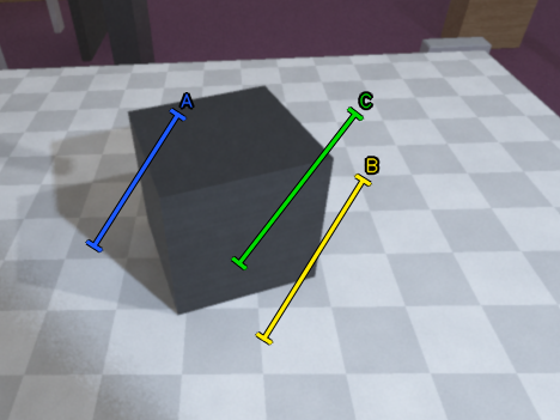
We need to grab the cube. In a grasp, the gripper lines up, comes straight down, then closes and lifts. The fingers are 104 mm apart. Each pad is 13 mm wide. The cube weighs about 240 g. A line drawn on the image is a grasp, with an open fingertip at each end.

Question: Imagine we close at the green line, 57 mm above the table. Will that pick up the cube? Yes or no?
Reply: No
